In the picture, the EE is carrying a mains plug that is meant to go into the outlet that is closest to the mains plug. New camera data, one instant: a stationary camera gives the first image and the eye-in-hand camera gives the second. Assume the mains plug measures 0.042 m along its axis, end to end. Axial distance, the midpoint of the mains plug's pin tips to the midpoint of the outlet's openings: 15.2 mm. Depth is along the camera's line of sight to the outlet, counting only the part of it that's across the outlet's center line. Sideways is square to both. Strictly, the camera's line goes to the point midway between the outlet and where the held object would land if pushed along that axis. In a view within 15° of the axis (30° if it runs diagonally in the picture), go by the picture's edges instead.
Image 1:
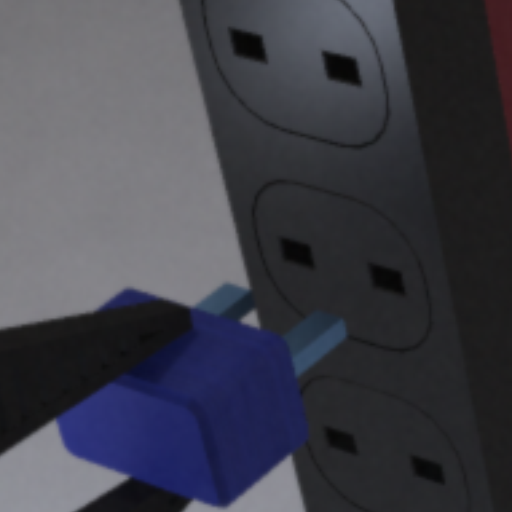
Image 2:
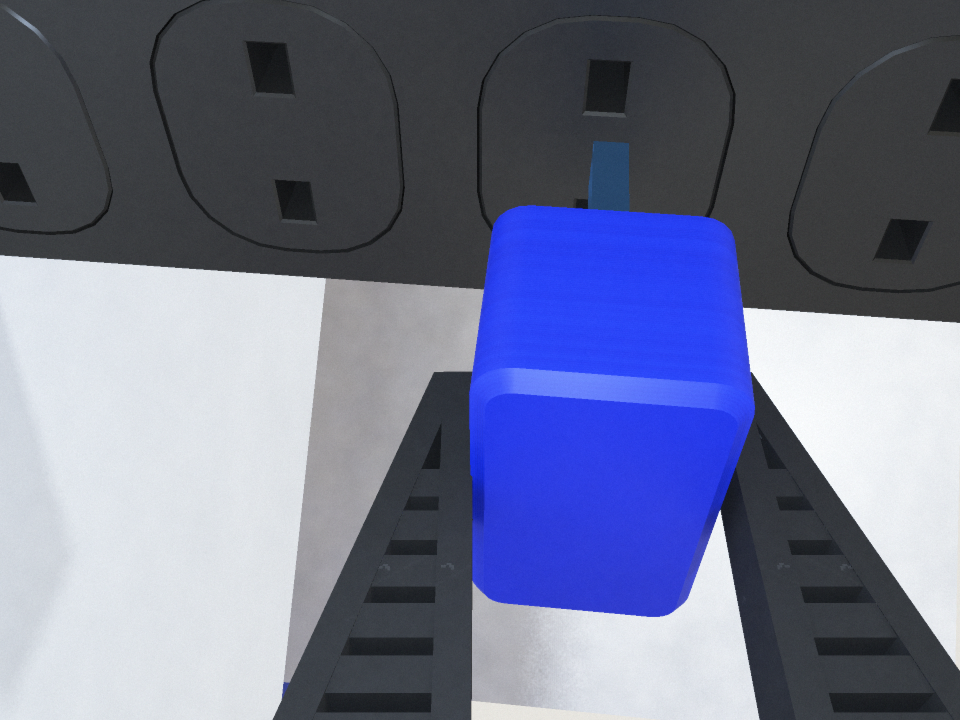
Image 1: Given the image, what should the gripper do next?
It's lined up and straight, so push it straight in.
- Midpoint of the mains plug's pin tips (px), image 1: [287, 307]
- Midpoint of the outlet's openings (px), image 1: [341, 266]
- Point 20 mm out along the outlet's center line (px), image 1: [270, 322]
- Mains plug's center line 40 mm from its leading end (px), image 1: [136, 426]
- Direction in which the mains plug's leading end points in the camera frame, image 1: [0.55, -0.53, 0.65]
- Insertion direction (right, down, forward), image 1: [0.55, -0.53, 0.65]
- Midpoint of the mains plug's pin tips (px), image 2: [599, 233]
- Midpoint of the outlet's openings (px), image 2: [599, 159]
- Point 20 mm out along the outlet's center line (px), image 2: [596, 258]
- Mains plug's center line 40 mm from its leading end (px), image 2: [592, 503]
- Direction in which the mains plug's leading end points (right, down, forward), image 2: [0.10, -0.75, 0.66]
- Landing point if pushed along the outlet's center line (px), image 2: [600, 160]
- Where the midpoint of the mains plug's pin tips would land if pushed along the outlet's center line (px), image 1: [341, 265]
